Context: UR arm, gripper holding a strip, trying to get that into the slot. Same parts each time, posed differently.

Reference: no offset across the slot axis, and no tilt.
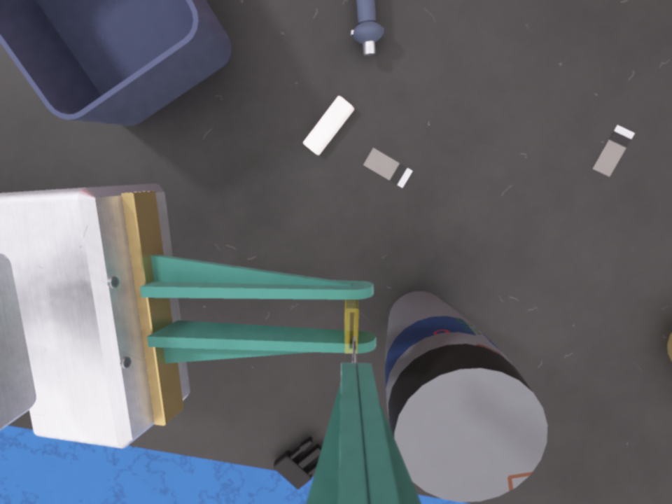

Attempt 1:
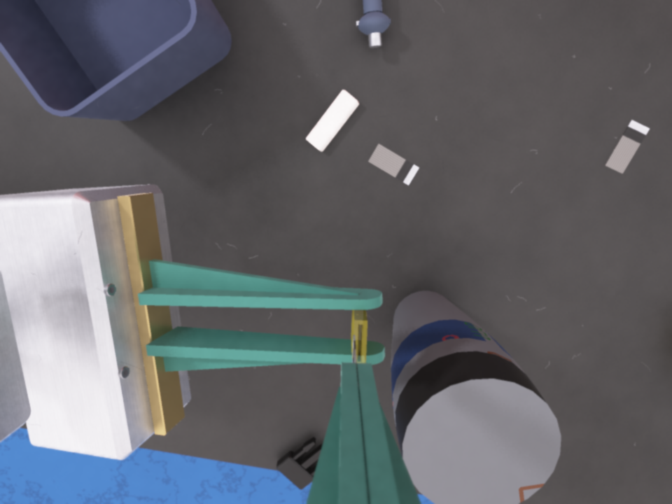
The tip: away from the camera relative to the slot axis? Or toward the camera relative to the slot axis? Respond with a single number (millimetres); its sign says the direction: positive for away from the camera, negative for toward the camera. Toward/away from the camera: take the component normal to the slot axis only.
-2.3
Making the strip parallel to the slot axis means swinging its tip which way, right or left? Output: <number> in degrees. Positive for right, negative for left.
0
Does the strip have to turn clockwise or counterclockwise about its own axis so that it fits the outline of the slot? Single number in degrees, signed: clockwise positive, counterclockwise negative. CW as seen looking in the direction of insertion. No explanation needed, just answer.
0
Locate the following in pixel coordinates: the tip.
(353, 354)

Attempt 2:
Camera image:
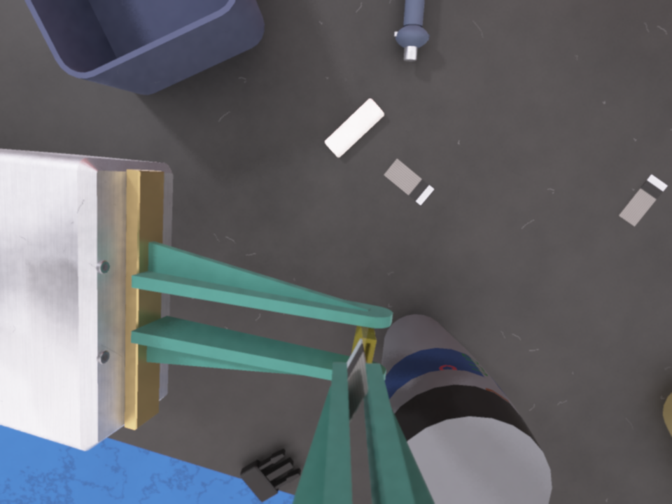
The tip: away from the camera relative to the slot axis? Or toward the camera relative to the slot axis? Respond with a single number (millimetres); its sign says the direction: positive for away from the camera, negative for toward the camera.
-3.9
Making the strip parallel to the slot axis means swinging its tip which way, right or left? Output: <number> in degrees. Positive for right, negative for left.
1
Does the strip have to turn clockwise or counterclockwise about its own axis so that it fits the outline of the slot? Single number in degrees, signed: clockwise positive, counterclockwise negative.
-17
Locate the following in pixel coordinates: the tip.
(351, 356)
